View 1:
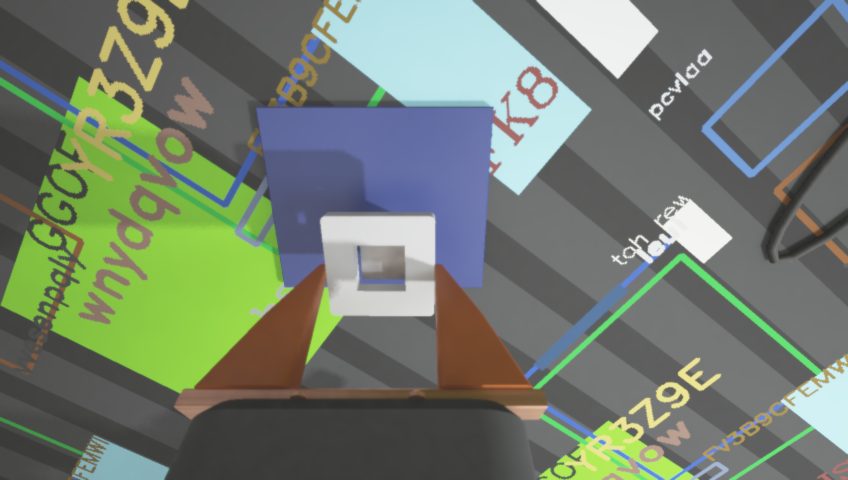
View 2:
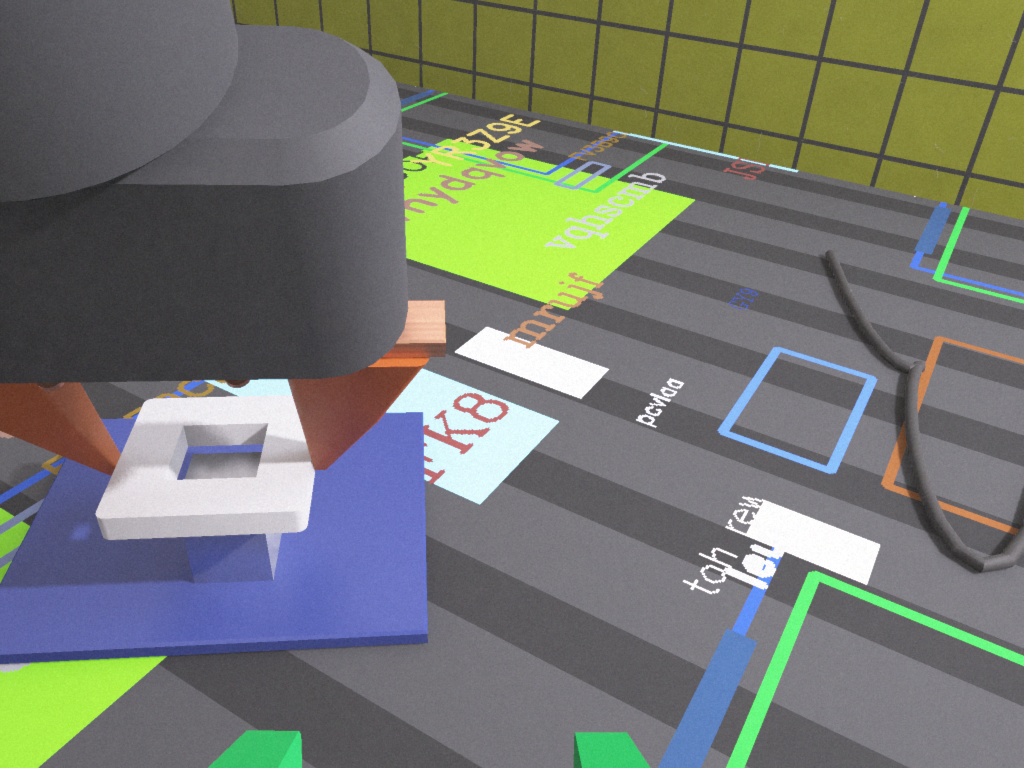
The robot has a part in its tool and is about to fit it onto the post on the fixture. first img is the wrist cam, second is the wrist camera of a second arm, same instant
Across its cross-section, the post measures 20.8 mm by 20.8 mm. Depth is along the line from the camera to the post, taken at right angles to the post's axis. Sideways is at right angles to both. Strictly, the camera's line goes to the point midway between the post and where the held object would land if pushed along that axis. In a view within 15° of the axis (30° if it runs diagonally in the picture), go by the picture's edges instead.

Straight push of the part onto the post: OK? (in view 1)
Not yet. Move the part 0.6 mm closer to the camera. Then guide it straight on.
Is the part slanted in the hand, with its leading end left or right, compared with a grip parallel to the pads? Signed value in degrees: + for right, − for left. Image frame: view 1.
1
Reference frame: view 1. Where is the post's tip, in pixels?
(383,259)
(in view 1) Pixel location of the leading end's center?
(382,262)
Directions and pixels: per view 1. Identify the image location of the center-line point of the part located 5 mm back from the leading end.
(380,266)
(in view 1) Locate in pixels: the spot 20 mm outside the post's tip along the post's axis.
(377,278)
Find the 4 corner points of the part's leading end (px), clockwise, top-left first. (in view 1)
(324,211), (434,211), (433,307), (335,307)
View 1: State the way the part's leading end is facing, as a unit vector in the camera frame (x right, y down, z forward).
[0.01, -0.35, 0.94]
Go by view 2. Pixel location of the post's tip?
(225,477)
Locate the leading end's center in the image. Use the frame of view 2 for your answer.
(222,471)
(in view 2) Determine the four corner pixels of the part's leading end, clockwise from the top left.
(150,419), (323,414), (306,532), (100,541)
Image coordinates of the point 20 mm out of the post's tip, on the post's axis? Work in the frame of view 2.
(213,416)
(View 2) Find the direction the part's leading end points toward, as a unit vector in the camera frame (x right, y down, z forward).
[-0.04, 0.82, 0.57]
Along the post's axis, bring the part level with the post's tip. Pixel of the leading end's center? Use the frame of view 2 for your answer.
(224,478)
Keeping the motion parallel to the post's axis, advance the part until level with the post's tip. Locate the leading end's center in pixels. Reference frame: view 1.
(382,260)
